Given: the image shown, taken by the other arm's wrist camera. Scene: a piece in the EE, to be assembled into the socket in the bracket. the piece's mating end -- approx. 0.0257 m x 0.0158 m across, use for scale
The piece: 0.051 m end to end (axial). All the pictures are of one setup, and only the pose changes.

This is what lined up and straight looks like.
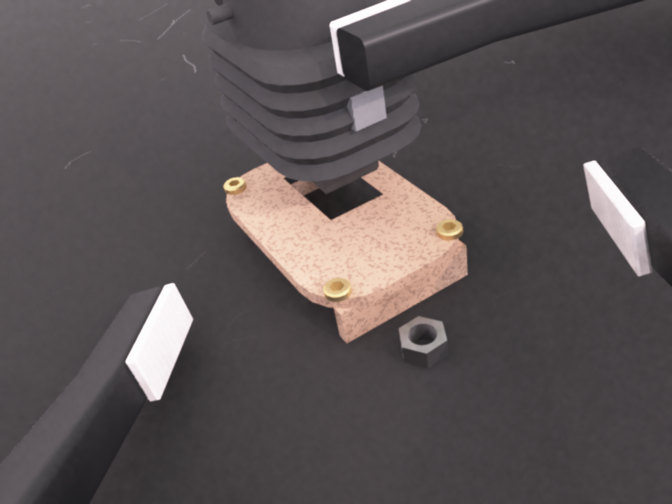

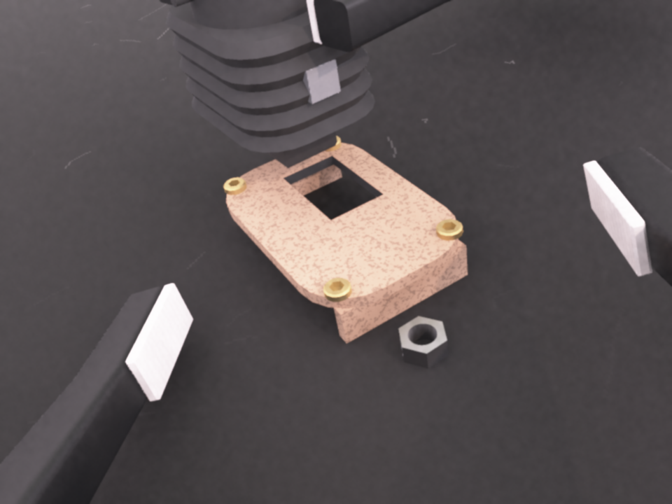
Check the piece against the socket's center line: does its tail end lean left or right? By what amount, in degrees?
0°
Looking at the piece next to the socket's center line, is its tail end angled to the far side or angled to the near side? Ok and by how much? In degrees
1° to the far side
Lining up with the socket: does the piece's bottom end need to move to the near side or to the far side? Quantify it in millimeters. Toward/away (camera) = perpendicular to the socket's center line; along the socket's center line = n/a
13.9 mm to the near side
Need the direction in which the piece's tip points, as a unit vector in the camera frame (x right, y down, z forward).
[0.14, 0.77, 0.62]

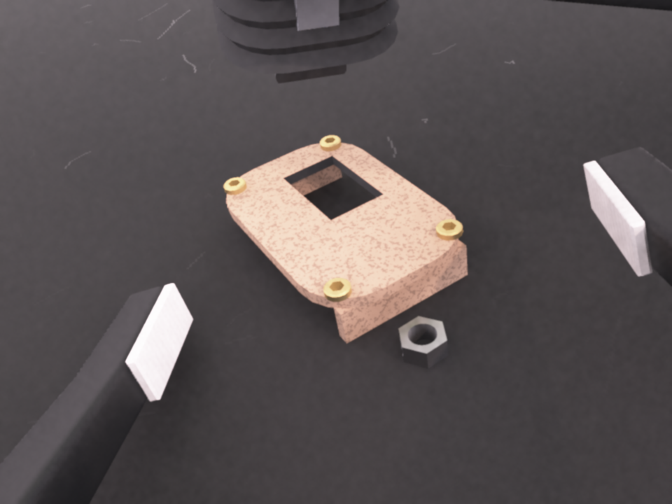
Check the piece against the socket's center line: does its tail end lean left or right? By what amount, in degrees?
6° right
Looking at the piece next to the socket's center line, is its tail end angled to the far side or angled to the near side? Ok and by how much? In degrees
13° to the near side
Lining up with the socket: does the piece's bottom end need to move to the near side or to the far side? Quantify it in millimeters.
2.9 mm to the near side
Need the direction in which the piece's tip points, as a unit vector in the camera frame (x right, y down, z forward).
[0.01, 0.62, 0.78]

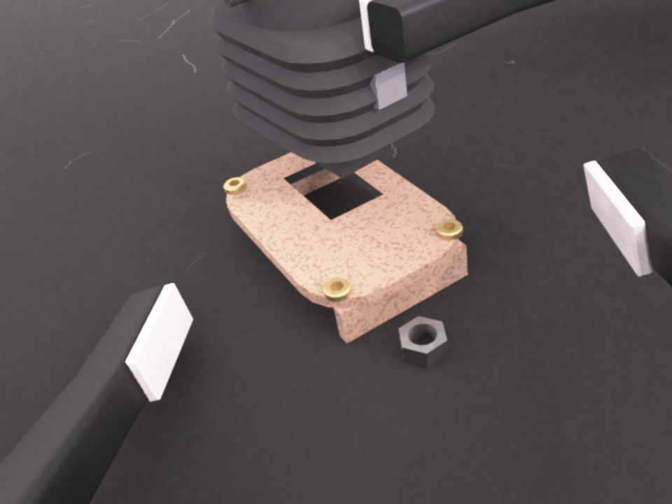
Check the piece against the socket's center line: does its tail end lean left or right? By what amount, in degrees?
0°
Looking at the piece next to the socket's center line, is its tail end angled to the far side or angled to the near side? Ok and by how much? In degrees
1° to the far side
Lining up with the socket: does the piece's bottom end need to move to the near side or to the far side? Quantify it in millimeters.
1.2 mm to the near side
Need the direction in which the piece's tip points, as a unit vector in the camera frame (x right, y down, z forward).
[0.14, 0.77, 0.62]

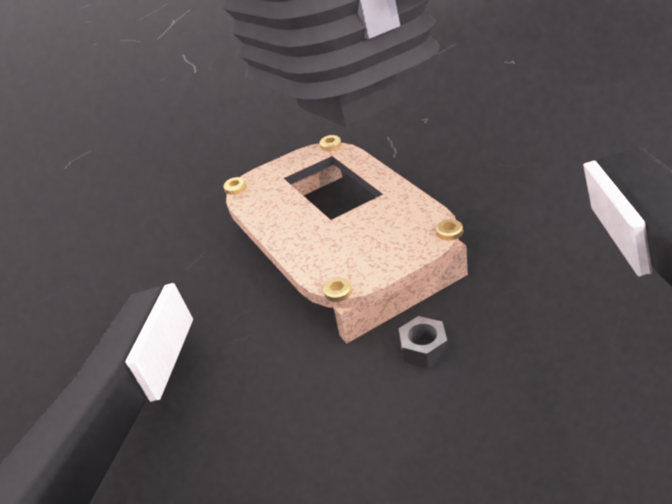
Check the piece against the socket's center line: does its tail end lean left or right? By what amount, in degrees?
5° left
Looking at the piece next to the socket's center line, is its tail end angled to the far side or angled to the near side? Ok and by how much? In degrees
8° to the far side
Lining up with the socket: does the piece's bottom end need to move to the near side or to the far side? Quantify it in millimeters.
4.4 mm to the near side
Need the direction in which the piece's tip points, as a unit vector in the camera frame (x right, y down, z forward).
[0.24, 0.83, 0.51]

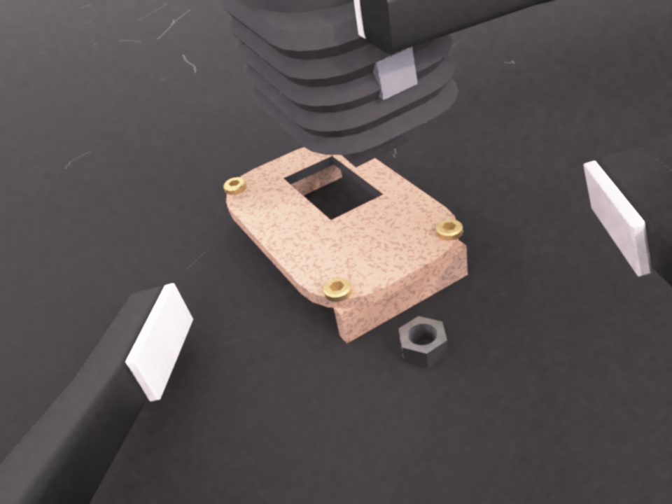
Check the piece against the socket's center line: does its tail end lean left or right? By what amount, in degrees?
4° left
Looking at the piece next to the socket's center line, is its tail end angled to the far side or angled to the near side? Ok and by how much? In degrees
2° to the near side
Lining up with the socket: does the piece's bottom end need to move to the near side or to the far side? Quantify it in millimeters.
6.5 mm to the far side
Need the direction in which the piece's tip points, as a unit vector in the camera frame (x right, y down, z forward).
[0.20, 0.73, 0.65]
